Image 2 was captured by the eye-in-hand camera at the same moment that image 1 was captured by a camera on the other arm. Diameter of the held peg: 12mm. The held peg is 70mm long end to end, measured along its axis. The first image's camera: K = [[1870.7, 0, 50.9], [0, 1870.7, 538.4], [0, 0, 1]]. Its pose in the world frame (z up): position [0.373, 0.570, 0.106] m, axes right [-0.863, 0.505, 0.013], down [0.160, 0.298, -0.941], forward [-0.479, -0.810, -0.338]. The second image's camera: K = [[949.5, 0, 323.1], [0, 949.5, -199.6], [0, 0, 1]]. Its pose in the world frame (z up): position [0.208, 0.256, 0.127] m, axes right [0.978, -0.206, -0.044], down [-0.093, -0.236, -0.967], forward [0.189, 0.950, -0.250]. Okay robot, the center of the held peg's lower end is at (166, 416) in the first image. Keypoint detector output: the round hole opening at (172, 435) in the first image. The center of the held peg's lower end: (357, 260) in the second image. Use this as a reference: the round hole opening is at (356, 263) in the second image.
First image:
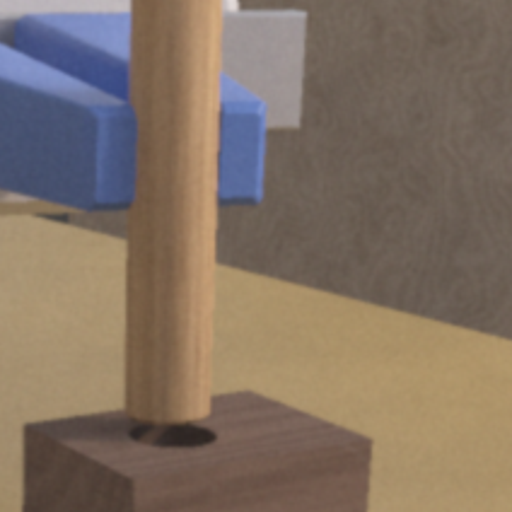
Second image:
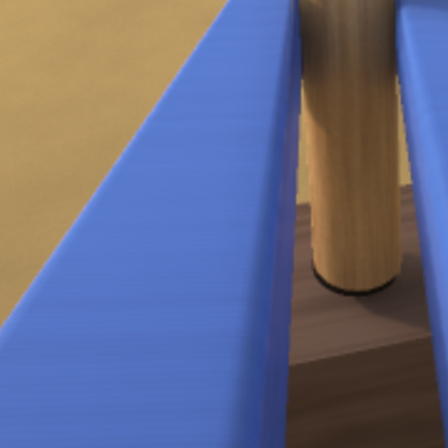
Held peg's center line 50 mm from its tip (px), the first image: (175, 44)
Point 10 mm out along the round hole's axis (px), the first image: (175, 365)
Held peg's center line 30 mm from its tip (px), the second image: (349, 66)
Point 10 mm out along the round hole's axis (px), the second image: (354, 200)
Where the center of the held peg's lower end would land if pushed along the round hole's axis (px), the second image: (358, 274)
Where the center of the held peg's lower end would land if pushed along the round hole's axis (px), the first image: (166, 431)

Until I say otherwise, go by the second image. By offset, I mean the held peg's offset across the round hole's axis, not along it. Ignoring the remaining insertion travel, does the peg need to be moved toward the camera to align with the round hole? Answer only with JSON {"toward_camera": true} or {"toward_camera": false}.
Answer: {"toward_camera": false}

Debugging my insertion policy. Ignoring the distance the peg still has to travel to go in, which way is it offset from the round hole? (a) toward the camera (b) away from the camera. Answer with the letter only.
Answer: a
